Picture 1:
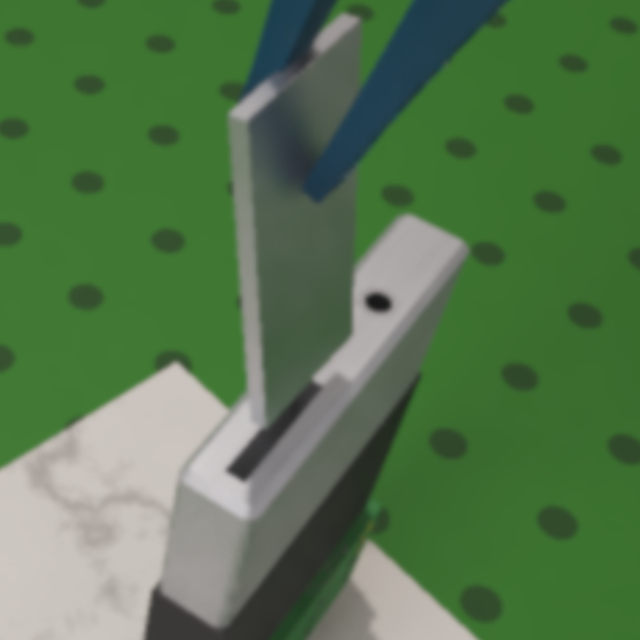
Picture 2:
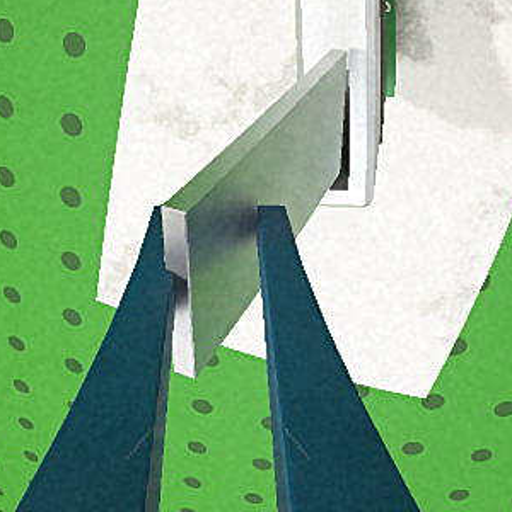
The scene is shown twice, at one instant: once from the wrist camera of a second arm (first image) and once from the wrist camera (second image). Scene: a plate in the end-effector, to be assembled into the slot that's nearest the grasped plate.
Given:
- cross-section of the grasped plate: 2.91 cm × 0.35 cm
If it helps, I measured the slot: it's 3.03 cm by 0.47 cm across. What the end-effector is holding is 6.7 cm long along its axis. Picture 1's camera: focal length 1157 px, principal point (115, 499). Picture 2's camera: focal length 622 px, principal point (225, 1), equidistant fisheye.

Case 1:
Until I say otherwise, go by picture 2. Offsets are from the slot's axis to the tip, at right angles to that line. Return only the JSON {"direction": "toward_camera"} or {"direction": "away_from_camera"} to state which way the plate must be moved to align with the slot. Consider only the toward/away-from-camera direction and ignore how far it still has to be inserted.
{"direction": "away_from_camera"}
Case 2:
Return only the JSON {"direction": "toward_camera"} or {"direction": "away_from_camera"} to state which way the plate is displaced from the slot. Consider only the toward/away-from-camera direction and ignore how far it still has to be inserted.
{"direction": "toward_camera"}
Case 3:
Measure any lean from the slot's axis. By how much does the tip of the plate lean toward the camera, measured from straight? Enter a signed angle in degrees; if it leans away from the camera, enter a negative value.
6.8°
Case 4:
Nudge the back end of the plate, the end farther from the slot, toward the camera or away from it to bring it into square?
Toward the camera
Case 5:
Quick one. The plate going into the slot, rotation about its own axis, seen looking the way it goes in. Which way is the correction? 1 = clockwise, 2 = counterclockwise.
2
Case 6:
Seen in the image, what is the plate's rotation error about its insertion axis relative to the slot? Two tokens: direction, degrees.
clockwise 4.5
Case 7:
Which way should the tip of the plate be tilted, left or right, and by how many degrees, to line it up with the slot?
Left, 9.6 degrees
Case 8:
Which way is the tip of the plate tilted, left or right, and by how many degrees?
Right, 9.6 degrees
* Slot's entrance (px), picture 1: (275, 427)
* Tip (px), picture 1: (302, 378)
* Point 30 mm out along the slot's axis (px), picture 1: (304, 321)
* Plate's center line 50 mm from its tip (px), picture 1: (298, 163)
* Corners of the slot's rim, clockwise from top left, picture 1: (304, 375), (324, 386), (244, 483), (223, 471)
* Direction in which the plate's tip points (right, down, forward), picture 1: [0.14, 0.60, 0.78]
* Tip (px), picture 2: (336, 112)
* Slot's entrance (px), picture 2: (339, 132)
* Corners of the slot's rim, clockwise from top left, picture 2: (328, 69), (349, 69), (349, 191), (329, 190)
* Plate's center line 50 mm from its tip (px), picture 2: (237, 234)
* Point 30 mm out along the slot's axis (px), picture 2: (323, 187)
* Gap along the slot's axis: 7.9 mm
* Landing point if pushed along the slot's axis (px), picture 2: (339, 101)
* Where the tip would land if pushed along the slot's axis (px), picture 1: (295, 404)
